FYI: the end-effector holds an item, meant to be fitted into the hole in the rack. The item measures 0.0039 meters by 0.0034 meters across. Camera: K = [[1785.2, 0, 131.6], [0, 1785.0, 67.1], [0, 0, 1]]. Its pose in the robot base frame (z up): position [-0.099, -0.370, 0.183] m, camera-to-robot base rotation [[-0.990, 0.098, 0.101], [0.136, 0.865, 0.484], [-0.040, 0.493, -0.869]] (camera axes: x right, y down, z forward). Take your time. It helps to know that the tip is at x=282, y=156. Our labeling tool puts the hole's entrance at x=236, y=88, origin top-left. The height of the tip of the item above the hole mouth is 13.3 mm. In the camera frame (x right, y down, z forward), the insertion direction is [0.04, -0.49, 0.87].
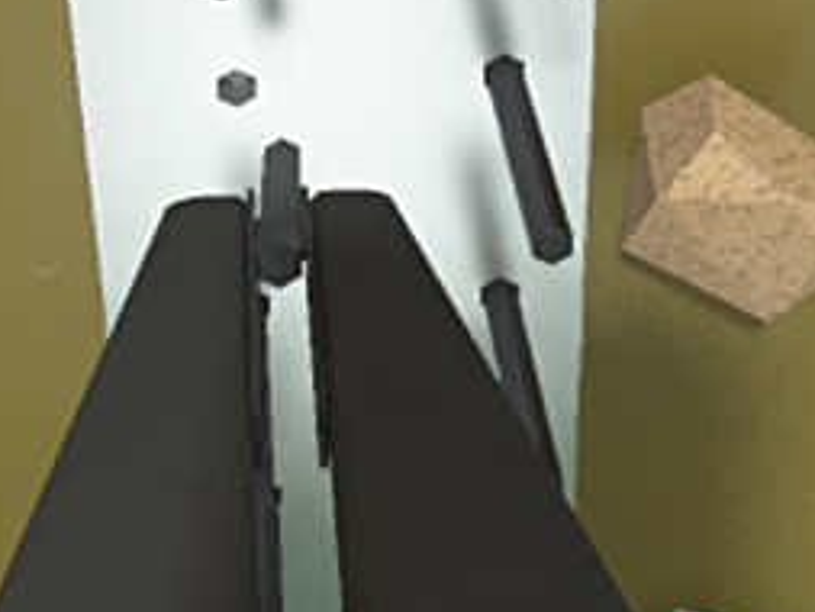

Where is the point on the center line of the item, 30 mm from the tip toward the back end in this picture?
x=279, y=249
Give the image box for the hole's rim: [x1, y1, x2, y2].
[216, 70, 256, 106]
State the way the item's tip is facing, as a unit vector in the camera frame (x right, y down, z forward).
[0.09, -0.19, 0.98]
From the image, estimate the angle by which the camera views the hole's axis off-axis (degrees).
30.2°
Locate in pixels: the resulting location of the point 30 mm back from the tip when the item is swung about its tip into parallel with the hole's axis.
x=295, y=362
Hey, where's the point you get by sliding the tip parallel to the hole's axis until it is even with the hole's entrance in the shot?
x=278, y=84
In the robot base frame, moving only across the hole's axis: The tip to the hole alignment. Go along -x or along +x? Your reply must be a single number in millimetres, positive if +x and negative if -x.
+4
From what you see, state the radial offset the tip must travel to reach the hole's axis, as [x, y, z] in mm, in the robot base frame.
[4.2, 0.0, 0.0]
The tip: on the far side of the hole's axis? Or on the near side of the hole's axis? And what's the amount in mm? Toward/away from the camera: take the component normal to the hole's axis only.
0 mm
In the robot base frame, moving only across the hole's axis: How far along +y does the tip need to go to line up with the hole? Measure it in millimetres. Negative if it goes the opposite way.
0
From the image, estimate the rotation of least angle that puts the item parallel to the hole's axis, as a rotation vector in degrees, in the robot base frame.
[-19, -1, 0]
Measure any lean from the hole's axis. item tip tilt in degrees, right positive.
1.7
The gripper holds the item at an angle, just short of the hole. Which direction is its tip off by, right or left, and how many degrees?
Right, 1.7 degrees
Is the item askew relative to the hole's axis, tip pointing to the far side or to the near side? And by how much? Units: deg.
far side, 18.8°
